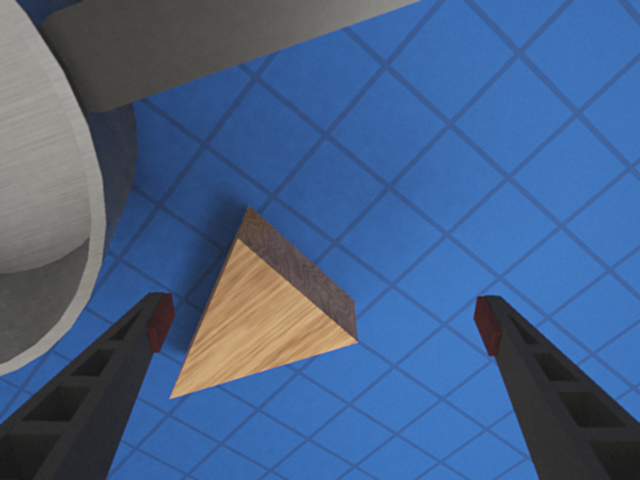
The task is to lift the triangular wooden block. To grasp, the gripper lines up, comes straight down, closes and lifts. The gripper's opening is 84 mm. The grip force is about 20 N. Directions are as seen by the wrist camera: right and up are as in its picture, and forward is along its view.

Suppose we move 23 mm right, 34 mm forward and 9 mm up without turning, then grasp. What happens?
A finger hits the triangular wooden block on the way in.

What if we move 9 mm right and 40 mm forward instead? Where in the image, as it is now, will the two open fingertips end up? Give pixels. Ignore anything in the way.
(229, 290) and (464, 292)

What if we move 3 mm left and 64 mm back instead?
(40, 355) and (581, 360)

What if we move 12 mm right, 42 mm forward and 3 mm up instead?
(241, 280) and (473, 282)

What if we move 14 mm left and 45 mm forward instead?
(169, 289) and (398, 291)
